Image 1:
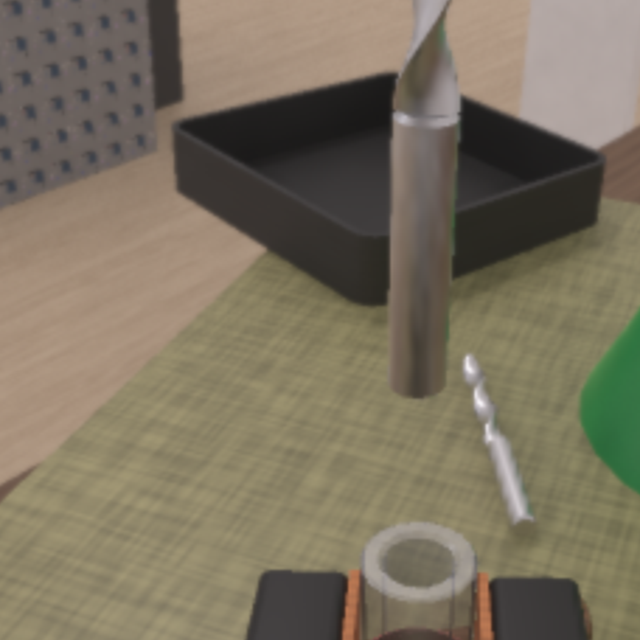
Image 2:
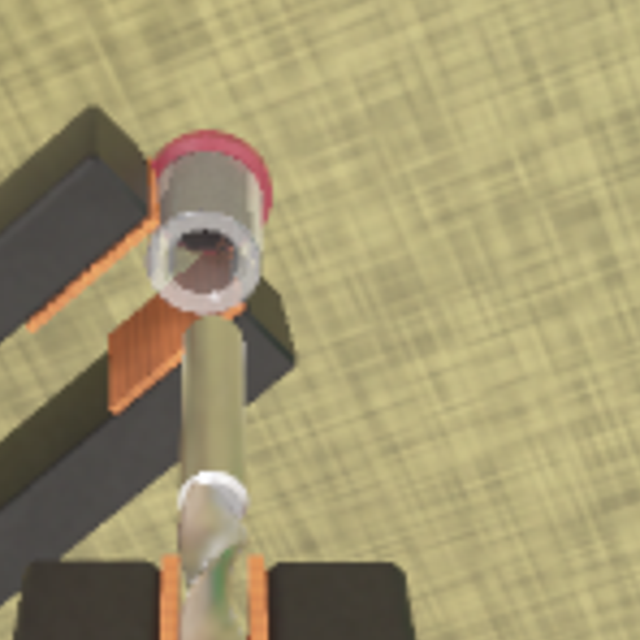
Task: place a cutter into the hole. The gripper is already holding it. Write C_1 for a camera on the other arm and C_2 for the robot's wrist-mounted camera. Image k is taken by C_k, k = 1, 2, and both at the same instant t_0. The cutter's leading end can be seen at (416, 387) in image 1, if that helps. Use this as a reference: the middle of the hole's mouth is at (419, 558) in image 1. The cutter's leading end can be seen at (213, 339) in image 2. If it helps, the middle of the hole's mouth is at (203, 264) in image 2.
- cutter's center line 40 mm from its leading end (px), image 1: (428, 53)
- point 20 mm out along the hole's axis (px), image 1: (422, 431)
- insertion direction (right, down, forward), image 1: [-0.01, 0.85, 0.53]
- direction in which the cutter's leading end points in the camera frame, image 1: [-0.02, 0.86, 0.51]
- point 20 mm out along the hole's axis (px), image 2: (198, 340)
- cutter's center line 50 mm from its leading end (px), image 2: (213, 605)
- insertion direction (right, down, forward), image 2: [0.07, -0.42, 0.90]
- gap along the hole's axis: 24 mm
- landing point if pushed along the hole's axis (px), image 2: (217, 247)
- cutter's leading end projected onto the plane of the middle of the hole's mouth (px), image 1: (413, 542)
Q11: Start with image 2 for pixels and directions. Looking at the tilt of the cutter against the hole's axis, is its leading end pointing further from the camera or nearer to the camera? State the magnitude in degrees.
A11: further, 0.4°
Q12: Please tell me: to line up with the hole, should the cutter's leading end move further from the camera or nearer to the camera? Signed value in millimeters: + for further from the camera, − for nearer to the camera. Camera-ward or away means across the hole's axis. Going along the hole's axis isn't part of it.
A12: 3
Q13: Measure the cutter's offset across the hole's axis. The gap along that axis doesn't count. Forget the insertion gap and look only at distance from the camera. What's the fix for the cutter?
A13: Move it away from the camera.
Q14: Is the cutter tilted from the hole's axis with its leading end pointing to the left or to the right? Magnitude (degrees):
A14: left, 1.3°
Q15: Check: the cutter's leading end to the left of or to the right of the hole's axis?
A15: right
